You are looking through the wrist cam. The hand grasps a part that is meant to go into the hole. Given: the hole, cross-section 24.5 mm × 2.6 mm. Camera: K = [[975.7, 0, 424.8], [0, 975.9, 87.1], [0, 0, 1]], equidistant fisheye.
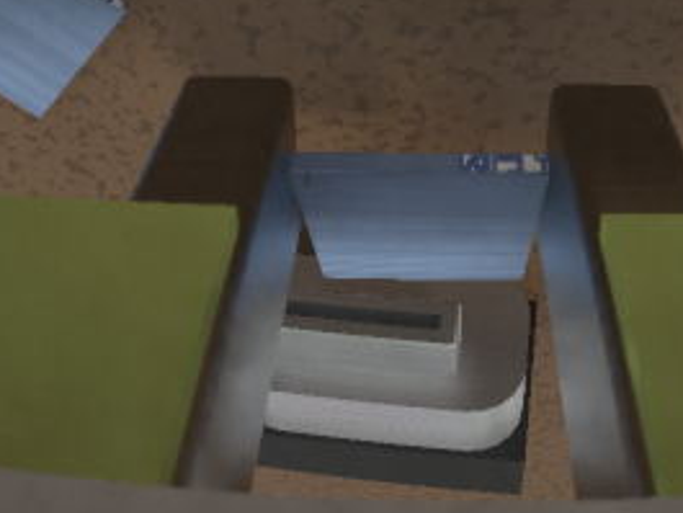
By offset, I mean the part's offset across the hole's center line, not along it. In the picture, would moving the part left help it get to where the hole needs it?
Yes
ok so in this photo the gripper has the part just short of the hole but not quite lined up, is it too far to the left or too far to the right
too far to the right
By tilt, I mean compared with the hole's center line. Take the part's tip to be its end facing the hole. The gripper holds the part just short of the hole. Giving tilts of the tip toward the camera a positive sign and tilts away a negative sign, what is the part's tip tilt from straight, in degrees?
-15°
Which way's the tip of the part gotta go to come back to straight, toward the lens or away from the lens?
Toward
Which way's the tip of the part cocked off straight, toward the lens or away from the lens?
Away
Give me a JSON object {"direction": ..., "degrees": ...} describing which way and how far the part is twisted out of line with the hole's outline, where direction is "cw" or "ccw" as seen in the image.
{"direction": "ccw", "degrees": 6}
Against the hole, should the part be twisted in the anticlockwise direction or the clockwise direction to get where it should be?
clockwise
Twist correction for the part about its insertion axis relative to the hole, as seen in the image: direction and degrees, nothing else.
clockwise 6°
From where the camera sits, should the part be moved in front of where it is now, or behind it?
behind
